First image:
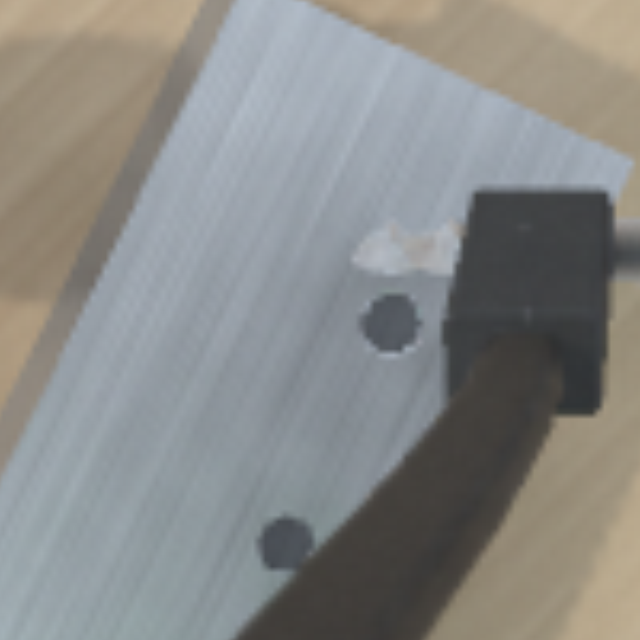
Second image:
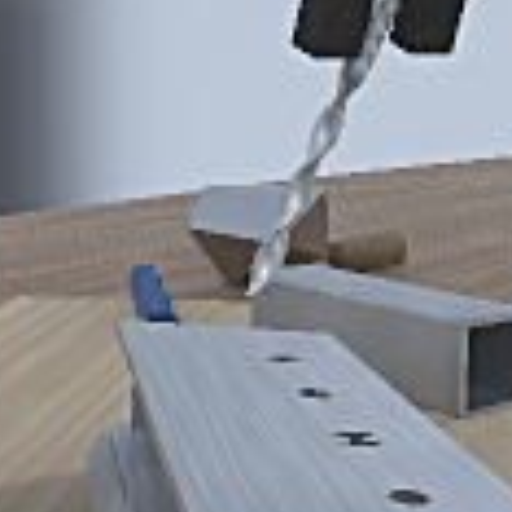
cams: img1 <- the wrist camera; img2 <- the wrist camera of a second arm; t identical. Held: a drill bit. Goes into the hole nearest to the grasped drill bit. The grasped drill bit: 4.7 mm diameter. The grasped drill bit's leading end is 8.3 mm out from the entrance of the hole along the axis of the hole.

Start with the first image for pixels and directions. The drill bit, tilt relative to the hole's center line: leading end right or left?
left

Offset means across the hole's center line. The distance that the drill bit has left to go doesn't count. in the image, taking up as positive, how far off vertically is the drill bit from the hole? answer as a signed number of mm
+7 mm

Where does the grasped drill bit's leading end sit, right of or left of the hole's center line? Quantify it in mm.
left, 2 mm

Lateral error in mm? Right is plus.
-2 mm
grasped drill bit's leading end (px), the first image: (373, 246)
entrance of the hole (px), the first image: (392, 324)
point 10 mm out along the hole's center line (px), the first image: (396, 330)
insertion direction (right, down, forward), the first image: [-0.18, -0.01, 0.98]
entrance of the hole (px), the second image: (283, 358)
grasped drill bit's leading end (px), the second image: (252, 297)
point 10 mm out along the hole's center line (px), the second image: (289, 296)
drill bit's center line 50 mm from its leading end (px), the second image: (373, 28)
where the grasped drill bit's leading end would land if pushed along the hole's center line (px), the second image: (246, 348)
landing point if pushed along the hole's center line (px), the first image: (370, 243)

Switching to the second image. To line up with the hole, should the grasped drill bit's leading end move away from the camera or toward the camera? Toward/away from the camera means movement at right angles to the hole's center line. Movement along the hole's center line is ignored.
toward

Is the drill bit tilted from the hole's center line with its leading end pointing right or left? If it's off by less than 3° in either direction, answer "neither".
left

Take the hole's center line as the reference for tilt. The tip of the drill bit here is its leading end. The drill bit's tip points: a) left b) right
a
